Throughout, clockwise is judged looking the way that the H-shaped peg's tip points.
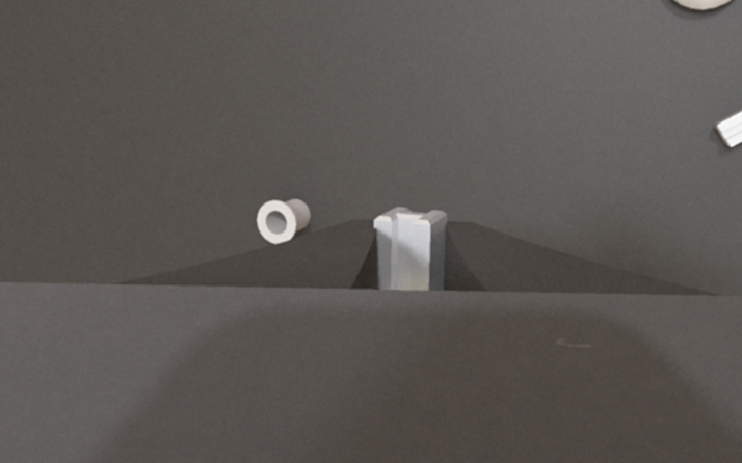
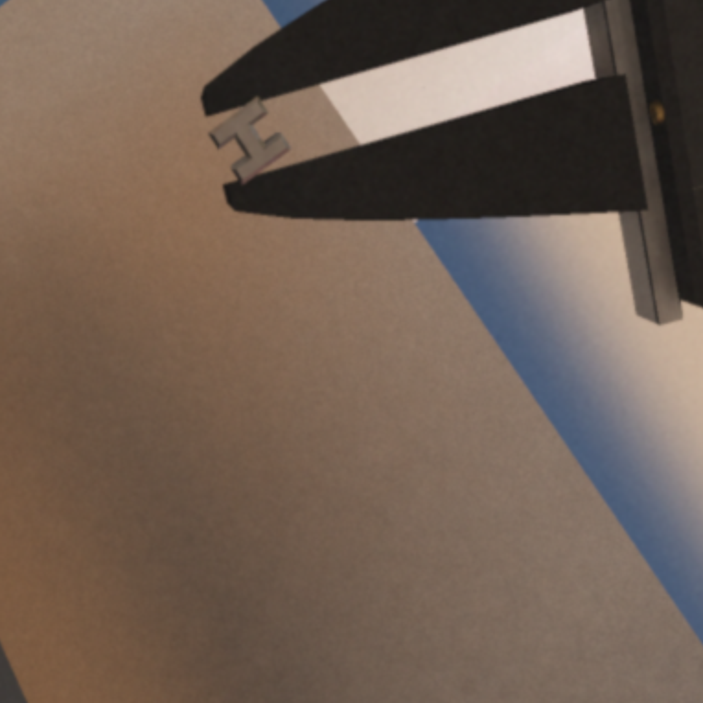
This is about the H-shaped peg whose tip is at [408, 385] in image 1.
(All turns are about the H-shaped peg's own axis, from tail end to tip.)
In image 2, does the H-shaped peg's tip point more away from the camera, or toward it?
toward
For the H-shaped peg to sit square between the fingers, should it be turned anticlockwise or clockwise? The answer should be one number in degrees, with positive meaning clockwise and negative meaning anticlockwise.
-20
